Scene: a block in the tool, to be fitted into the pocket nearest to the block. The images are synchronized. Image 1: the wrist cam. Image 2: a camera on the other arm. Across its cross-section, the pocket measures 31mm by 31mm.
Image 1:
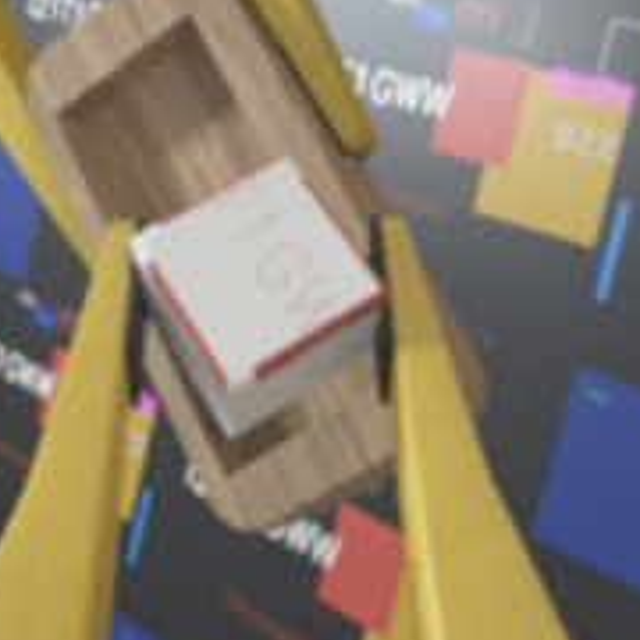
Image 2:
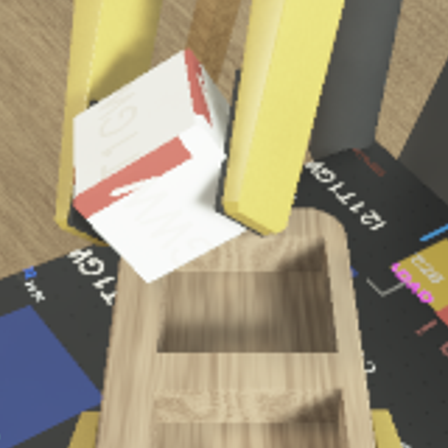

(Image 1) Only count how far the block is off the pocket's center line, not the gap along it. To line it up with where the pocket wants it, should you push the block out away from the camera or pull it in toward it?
Push out
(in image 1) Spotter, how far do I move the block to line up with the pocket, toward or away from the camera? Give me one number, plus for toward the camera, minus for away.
-7.7 mm
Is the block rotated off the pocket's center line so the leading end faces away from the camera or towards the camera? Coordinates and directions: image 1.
Away
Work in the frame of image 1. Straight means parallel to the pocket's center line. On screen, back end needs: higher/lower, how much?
Lower, 20°
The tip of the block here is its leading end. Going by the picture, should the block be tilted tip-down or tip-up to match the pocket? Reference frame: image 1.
tip-up
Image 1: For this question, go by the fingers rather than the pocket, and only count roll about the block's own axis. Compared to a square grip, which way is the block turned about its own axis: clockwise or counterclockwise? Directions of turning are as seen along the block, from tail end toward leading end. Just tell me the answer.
Counterclockwise
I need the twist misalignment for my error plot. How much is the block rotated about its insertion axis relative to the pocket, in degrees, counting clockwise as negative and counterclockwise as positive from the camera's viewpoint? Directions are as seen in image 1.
7°
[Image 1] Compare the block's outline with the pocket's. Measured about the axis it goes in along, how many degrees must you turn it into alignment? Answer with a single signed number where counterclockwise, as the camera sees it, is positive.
-7 degrees
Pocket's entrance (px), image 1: (259, 339)
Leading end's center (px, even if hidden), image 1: (259, 325)
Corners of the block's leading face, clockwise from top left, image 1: (153, 302), (282, 228), (367, 348), (233, 431)
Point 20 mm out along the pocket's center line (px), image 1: (198, 335)
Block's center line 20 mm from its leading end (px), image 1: (259, 267)
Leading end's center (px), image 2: (203, 209)
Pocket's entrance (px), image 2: (246, 291)
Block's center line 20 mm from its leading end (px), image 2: (135, 126)
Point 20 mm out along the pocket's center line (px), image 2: (247, 202)
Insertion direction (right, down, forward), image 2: [-0.01, 0.70, 0.71]
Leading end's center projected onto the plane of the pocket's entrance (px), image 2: (205, 281)
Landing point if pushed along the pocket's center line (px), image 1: (306, 330)
